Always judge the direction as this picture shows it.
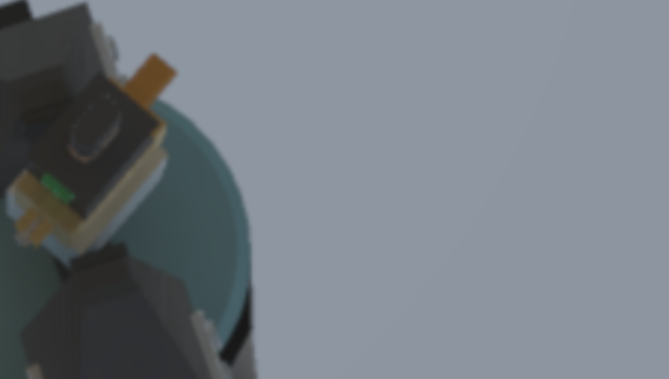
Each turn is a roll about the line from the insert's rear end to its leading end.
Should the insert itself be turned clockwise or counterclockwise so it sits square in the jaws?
Clockwise

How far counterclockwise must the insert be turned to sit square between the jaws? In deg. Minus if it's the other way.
-31
